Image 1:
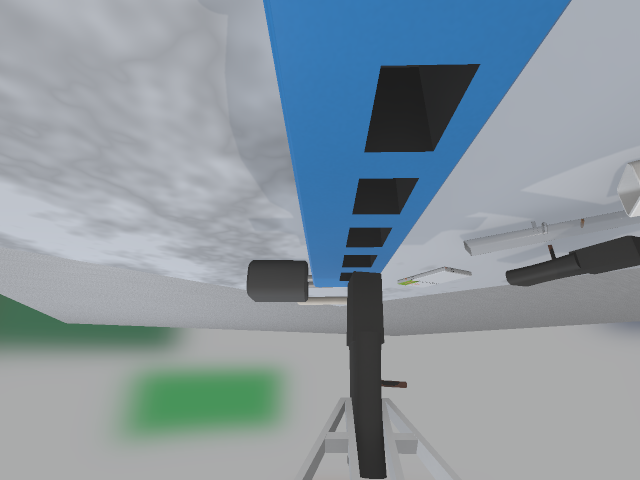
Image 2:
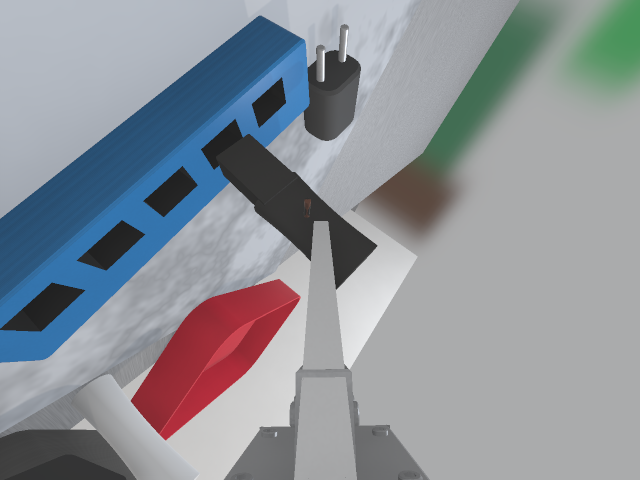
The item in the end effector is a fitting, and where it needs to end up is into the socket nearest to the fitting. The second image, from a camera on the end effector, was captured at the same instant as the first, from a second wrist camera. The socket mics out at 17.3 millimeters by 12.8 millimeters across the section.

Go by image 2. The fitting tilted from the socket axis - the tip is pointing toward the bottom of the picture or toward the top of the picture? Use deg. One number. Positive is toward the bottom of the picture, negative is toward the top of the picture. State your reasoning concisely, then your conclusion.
Tip at (235, 154)
50 mm back along its center line: (333, 245)
If it were straight, that would be at (343, 232)
The difference has a component of 16.0 px toward the bottom of the picture
At about 3.01 px/mm, that's 16.0 / 3.01 = 5.3 mm
Its rear end leans asin(5.3 / 50) = 6° that way, so its tip points toward the top of the picture
Answer: -6

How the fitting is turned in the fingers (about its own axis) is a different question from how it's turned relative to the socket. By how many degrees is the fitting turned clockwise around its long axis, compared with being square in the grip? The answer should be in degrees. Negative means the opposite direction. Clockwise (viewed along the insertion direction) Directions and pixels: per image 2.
4

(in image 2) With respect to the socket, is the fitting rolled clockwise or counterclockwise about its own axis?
Clockwise

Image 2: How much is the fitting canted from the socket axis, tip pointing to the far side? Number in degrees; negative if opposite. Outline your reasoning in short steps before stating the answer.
If it were straight, the fitting would be seen about 54° from end-on
It's seen about 56° from end-on
Its rear end leans 56 - 54 = 2° to the far side, so its tip points to the near side
Answer: -2

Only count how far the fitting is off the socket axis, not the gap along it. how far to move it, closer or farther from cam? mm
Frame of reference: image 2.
farther, 1.7 mm

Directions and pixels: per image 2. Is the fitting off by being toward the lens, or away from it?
Toward the lens, 1.7 mm.

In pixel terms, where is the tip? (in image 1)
(363, 278)

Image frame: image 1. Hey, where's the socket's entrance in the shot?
(358, 261)

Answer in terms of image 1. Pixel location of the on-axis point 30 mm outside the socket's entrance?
(362, 338)

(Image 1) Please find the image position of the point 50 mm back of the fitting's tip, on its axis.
(365, 427)

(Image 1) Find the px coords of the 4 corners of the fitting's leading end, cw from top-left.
(353, 271), (380, 273), (372, 284), (348, 283)

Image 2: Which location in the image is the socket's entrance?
(224, 145)

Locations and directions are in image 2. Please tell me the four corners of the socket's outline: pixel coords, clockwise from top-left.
(200, 149), (235, 118), (244, 141), (214, 170)

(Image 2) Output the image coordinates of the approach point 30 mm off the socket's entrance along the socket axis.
(283, 188)

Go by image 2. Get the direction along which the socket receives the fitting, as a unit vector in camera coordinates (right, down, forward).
[-0.78, -0.59, 0.22]

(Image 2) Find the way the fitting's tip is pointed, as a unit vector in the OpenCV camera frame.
[-0.72, -0.67, 0.19]

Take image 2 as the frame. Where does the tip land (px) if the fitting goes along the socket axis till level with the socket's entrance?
(221, 144)

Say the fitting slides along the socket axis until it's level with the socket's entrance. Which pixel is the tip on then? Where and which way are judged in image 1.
(362, 260)

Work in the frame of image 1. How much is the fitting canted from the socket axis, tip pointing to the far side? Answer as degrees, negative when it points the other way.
6
